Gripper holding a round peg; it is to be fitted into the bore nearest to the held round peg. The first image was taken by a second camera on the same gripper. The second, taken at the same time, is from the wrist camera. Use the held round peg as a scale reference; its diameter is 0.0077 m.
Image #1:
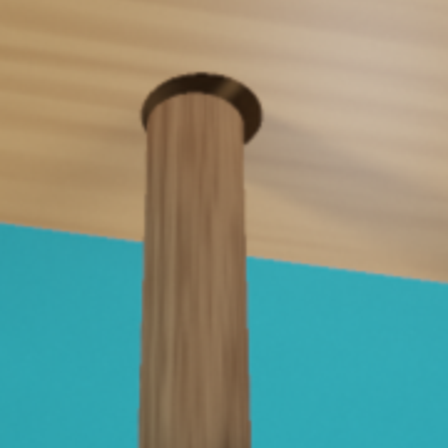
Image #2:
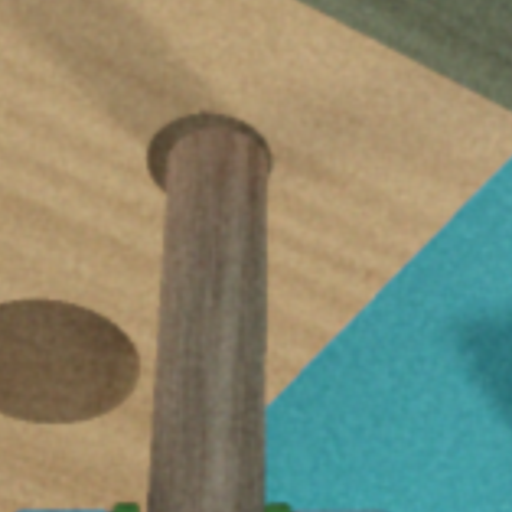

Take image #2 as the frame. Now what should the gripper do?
It's lined up and straight, so guide it straight in.
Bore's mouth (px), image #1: [201, 116]
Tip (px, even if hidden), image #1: [194, 121]
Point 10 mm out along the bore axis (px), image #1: [202, 210]
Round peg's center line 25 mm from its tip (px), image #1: [194, 379]
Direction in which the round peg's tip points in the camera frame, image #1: [0.02, -0.73, 0.68]
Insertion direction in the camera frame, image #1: [0.02, -0.73, 0.68]
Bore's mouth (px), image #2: [209, 161]
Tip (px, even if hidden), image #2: [217, 160]
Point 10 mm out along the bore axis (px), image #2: [205, 253]
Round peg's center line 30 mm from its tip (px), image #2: [207, 467]
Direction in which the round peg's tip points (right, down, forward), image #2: [0.00, -0.75, 0.66]
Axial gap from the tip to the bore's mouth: 0.2 mm
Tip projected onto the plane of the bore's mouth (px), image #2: [217, 159]
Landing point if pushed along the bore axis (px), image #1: [194, 120]
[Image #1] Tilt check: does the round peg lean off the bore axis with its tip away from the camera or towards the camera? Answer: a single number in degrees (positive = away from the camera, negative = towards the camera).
0
